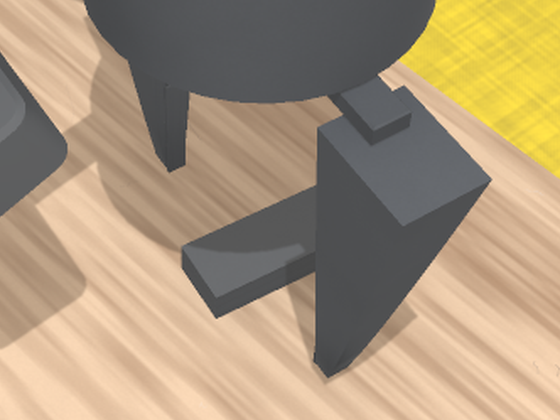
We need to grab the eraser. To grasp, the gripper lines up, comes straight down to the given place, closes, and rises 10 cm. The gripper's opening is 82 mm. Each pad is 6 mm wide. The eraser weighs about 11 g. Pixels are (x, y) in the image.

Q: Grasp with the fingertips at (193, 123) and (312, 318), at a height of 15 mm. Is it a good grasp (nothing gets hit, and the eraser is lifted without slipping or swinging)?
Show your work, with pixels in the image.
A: Way in: clear.
Between the pads: nothing. They close 4 mm short of it.
Answer: No.
